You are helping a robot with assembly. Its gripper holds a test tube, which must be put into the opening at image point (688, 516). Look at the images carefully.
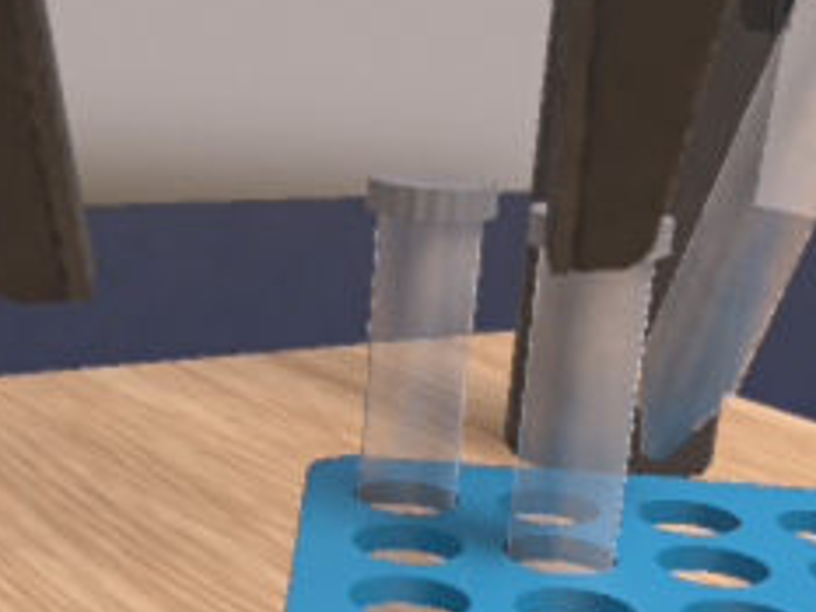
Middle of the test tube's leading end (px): x=651, y=453
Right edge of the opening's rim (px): x=741, y=523
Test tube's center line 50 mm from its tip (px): x=766, y=200
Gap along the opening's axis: 9.3 mm
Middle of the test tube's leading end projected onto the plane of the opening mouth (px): x=644, y=501
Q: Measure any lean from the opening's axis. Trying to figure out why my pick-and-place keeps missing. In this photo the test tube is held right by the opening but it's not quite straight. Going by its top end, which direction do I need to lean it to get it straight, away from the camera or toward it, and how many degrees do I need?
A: Away from the camera, 6°
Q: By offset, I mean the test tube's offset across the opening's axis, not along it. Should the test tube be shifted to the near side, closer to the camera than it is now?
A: Yes
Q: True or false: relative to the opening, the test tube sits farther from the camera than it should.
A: True
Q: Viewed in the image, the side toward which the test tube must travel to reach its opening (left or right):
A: Right
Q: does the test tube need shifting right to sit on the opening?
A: yes
